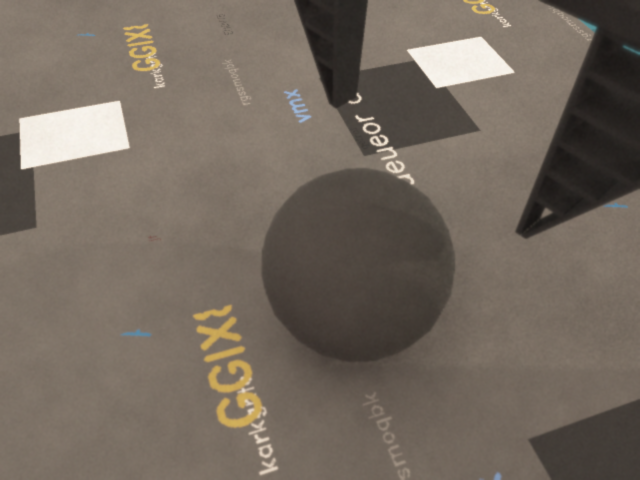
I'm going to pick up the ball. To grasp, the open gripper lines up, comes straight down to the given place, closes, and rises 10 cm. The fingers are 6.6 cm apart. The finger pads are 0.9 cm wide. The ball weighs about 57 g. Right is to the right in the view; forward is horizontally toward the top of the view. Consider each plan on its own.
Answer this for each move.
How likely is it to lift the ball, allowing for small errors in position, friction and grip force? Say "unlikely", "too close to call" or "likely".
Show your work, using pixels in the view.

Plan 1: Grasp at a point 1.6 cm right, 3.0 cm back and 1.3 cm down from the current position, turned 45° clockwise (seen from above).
Open fingertips: (512, 384) and (475, 183)
Their height above the table: 4.2 cm
Way in: clear.
Between the pads: nothing. They close 0.6 cm to the side of it.
Answer: unlikely

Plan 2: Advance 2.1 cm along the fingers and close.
Open fingertips: (342, 154) and (503, 272)
Their height above the table: 3.4 cm
Way in: clear.
The fingers overlap it by 1.3 cm from their tips.
They meet a corner or a slope.
That's too steep for friction to hold.
Answer: unlikely

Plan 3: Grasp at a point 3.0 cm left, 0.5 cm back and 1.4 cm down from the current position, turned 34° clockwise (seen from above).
Open fingertips: (307, 131) and (340, 294)
Their height above the table: 4.1 cm
Way in: a finger hits the ball at (359, 275).
Answer: unlikely

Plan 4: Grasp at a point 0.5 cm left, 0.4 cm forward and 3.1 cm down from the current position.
Open fingertips: (327, 167) and (476, 281)
Their height above the table: 2.4 cm
Way in: clear.
The fingers overlap it by 2.3 cm from their tips.
They meet a corner or a slope.
That's too steep for friction to hold.
Answer: unlikely

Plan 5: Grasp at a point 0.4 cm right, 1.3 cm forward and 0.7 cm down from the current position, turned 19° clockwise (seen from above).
Open fingertips: (380, 85) and (492, 219)
Their height above the table: 4.8 cm
Way in: clear.
Between the pads: nothing. They close 0.9 cm to the side of it.
Answer: unlikely
